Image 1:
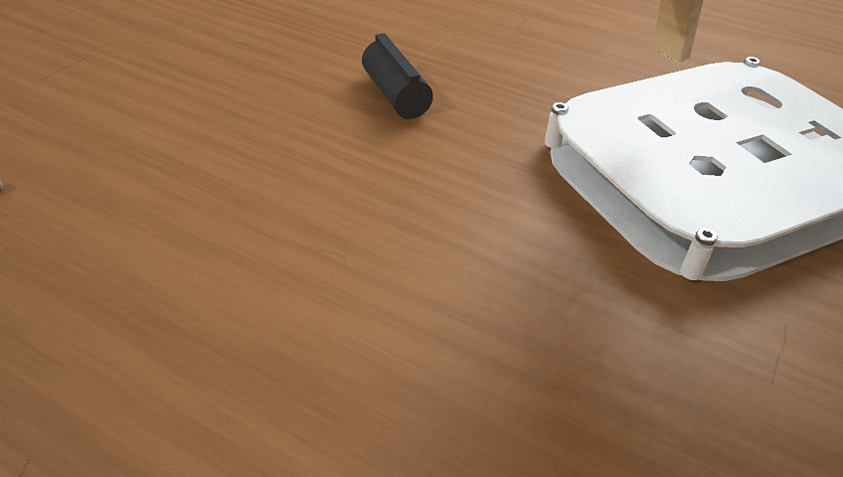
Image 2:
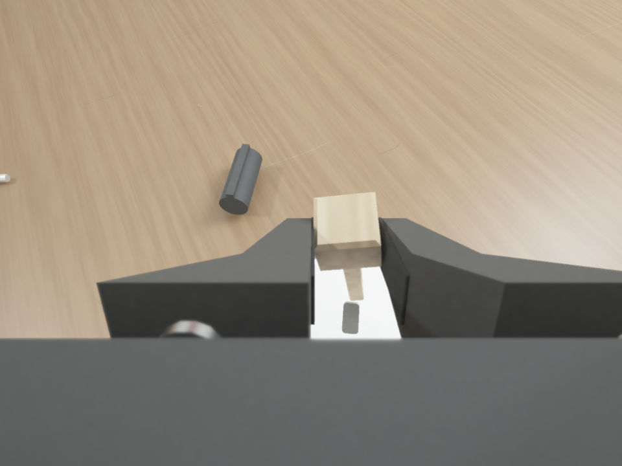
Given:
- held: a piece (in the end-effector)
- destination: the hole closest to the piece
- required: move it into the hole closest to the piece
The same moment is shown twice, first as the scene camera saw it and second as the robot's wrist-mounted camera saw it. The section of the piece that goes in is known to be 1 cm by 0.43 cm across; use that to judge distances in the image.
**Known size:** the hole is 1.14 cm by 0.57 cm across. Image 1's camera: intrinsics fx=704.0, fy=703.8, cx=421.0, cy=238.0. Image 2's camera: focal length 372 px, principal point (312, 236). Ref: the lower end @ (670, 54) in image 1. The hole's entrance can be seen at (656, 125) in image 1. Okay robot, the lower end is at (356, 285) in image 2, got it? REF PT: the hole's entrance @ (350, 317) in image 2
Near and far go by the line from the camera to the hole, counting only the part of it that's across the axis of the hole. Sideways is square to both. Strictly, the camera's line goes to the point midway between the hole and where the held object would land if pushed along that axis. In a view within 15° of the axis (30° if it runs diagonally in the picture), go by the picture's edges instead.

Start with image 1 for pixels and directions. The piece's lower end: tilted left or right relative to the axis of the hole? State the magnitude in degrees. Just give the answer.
5° right
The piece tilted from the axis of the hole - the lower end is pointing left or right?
right
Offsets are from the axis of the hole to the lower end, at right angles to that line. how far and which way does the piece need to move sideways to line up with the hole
2.1 mm right
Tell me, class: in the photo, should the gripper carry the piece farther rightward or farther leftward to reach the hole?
It should carry it farther rightward.
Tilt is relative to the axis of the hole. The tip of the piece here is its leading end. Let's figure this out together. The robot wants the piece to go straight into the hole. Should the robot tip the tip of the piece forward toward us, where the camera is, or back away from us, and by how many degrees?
Forward toward us, 6 degrees.
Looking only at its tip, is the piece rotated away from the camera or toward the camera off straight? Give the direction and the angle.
Away from the camera, 6°
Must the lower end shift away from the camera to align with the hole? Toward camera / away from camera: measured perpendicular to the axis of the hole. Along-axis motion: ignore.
no
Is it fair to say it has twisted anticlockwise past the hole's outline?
Yes
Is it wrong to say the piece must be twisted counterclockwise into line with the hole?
Yes
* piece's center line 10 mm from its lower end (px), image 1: (677, 19)
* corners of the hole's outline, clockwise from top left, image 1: (635, 117), (651, 113), (678, 134), (662, 138)
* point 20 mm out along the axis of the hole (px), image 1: (676, 60)
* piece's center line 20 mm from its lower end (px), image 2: (350, 254)
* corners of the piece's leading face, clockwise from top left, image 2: (350, 272), (360, 271), (362, 299), (351, 299)
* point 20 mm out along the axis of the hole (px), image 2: (354, 295)
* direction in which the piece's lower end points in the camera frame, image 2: [0.16, 0.51, 0.84]
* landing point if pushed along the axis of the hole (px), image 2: (351, 309)
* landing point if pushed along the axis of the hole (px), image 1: (650, 120)
